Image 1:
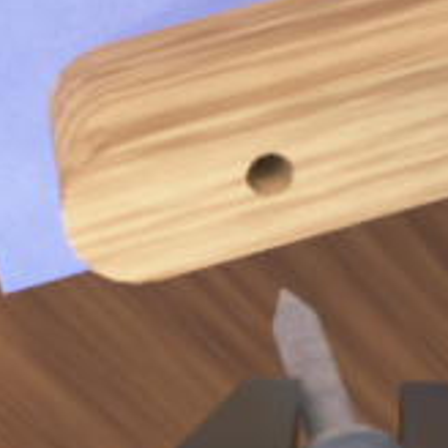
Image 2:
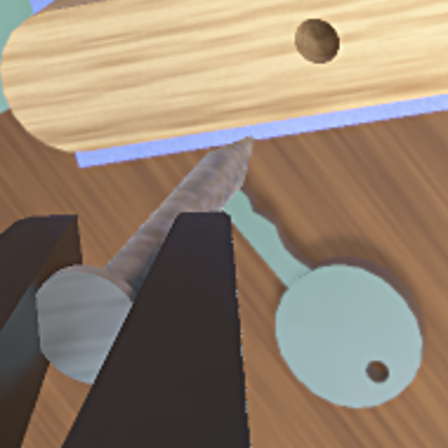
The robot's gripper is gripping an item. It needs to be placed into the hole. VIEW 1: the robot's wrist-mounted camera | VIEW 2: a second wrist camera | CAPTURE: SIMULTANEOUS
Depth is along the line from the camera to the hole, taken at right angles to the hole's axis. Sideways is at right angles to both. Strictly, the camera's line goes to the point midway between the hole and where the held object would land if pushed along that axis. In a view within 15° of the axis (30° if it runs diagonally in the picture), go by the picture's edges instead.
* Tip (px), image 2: [251, 138]
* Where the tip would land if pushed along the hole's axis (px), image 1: [245, 176]
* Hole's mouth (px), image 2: [317, 41]
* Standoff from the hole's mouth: 2.5 cm
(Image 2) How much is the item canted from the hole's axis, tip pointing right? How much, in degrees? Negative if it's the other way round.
-1
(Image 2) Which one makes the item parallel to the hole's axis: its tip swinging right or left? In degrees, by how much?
Right, 1°
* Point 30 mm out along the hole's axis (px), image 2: [204, 156]
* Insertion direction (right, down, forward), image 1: [-0.22, -0.47, 0.86]
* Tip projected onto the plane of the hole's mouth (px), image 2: [340, 42]
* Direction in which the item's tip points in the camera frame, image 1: [-0.22, -0.44, 0.87]
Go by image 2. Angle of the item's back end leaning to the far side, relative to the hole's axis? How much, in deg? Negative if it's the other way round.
1
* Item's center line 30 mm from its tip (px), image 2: [106, 306]
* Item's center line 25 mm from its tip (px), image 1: [331, 427]
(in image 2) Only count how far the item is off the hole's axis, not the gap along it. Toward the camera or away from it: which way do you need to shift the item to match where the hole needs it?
Away
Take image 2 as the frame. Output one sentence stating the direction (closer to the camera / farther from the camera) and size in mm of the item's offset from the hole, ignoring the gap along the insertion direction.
The item is 2 mm closer to the camera.
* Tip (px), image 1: [283, 291]
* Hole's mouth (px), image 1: [270, 175]
